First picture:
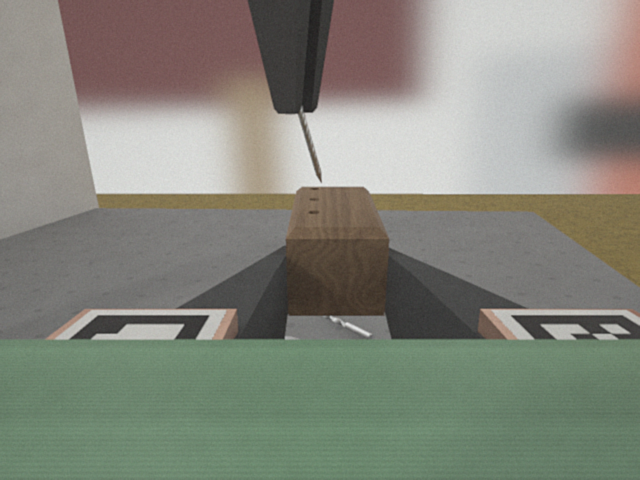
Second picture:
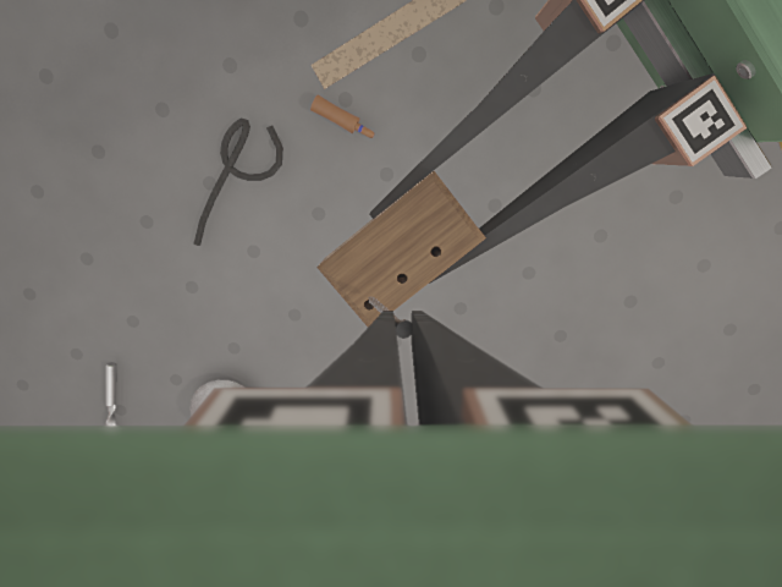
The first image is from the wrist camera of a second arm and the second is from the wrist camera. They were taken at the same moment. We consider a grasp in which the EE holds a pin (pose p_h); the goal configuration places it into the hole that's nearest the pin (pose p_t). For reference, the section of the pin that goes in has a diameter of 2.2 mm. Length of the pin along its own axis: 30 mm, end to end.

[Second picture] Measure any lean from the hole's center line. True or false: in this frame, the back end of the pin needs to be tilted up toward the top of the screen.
True
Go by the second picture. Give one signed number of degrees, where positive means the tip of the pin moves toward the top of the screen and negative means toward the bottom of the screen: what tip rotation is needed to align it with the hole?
-3.9
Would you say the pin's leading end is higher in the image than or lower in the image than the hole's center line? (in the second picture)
higher
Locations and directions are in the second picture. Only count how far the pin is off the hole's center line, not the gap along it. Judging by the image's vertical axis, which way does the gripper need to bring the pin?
Down
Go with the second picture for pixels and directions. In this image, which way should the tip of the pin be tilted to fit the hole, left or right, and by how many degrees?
Right, 19.1 degrees
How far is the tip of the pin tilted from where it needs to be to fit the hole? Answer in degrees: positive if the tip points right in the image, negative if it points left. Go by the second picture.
-19.1°
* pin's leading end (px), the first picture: x=321, y=183
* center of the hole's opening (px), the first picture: x=315, y=188
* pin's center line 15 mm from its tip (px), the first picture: x=309, y=142
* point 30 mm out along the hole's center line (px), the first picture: x=314, y=97
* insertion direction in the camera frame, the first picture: [0.00, 0.93, 0.37]
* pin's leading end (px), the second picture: x=369, y=297
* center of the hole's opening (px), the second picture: x=369, y=304
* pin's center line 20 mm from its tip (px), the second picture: x=390, y=317
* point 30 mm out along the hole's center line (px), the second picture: x=365, y=332
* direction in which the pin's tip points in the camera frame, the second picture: [-0.34, -0.26, 0.90]
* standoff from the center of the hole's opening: 2.4 mm
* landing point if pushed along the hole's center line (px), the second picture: x=369, y=295
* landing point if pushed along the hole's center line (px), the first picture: x=321, y=189
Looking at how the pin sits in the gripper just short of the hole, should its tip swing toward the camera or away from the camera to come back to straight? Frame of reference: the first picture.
Its tip should swing 12.6° toward the camera.
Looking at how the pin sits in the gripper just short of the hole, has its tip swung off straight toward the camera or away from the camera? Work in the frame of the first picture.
Its tip has swung 12.6° away from the camera.
